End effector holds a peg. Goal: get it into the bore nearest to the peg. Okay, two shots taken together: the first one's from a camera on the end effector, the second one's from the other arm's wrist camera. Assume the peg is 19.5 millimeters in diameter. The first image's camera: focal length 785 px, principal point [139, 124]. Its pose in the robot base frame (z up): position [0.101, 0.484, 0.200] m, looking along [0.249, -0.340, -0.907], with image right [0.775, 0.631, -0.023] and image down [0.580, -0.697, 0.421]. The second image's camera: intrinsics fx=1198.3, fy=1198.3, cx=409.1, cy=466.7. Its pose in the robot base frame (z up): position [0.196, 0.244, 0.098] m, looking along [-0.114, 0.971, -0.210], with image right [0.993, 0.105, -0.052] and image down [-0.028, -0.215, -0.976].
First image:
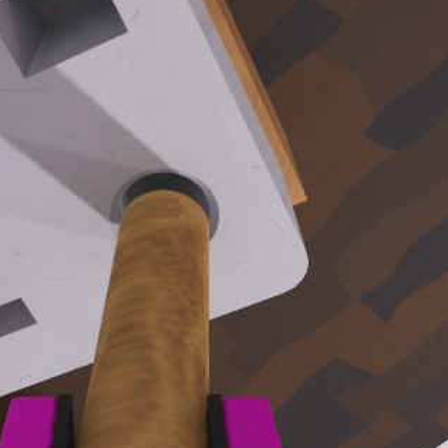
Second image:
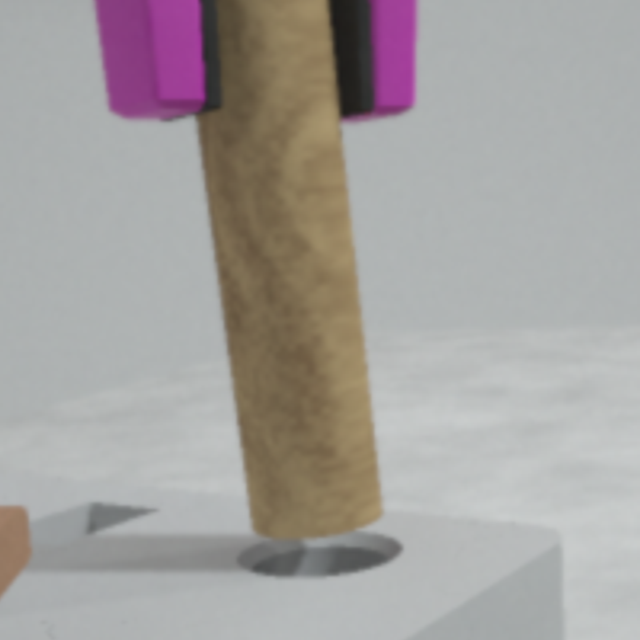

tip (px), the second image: [317, 518]
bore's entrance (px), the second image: [320, 552]
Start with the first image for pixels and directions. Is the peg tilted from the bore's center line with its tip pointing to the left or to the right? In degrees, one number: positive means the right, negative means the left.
+3
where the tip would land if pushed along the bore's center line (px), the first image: [164, 216]
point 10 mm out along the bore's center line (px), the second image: [315, 487]
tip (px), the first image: [164, 228]
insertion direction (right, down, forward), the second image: [0.05, 0.98, 0.21]
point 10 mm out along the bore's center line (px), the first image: [164, 241]
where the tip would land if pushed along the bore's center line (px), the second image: [320, 552]
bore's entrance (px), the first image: [164, 216]
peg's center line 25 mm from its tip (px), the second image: [297, 351]
